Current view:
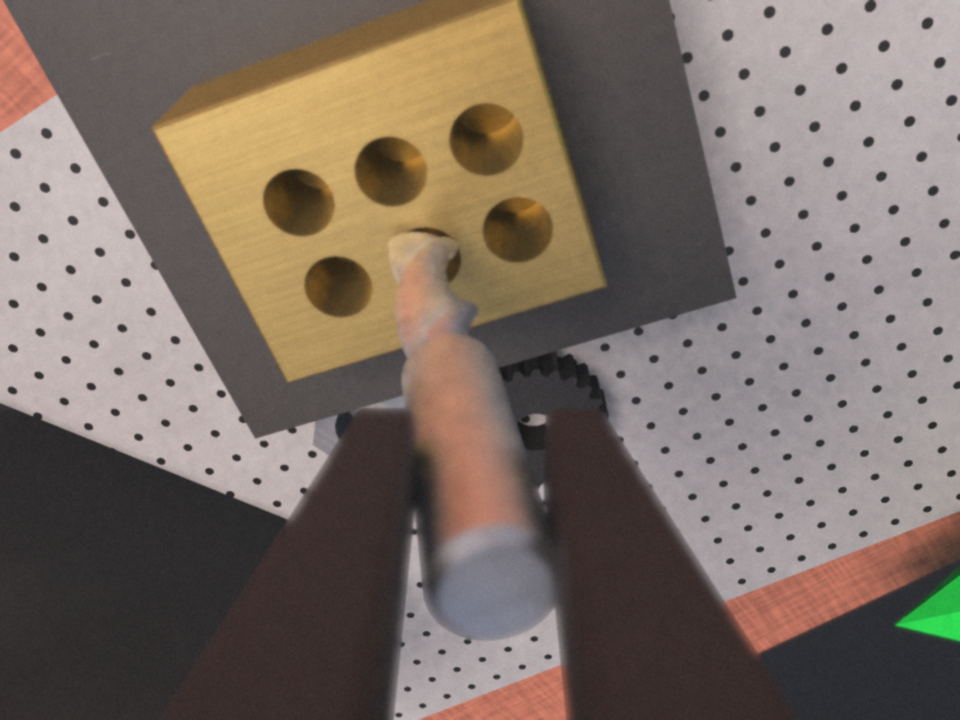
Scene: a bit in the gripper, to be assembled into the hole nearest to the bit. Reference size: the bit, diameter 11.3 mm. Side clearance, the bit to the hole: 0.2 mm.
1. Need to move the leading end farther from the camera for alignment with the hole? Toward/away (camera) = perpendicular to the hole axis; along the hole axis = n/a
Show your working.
Leading end at (422, 247), hole at (426, 259)
Gap along the axis ≈ 1.8 mm
Pushed straight in, it lands at (423, 243)
Its miss has a component of 15.4 px closer to the camera
Scale that way ≈ 5.44 px/mm
Offset = 15.4 / 5.44 = 2.8 mm
Answer: Yes
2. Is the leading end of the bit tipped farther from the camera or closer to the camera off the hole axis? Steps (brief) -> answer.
Leading end at (422, 247)
50 mm back along its center line: (450, 376)
If it were straight, that would be at (400, 419)
The difference has a component of 45.4 px closer to the camera
At about 7.05 px/mm, that's 45.4 / 7.05 = 6.4 mm
Its rear end leans asin(6.4 / 50) = 7° that way, so its leading end points farther from the camera
Answer: Farther
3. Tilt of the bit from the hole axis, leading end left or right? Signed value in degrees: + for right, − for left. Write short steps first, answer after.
Leading end at (422, 247)
50 mm back along its center line: (450, 376)
If it were straight, that would be at (400, 419)
The difference has a component of 43.6 px right
At about 8.45 px/mm, that's 43.6 / 8.45 = 5.2 mm
Its rear end leans asin(5.2 / 50) = 6° that way, so its leading end points left
Answer: -6
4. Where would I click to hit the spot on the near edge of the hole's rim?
(430, 227)
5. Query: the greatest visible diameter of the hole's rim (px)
69
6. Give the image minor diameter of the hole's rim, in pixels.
63
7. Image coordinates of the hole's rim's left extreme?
(392, 254)
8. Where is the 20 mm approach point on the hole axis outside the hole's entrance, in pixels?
(419, 315)
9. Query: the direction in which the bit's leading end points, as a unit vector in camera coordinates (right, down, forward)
[-0.12, -0.41, 0.90]
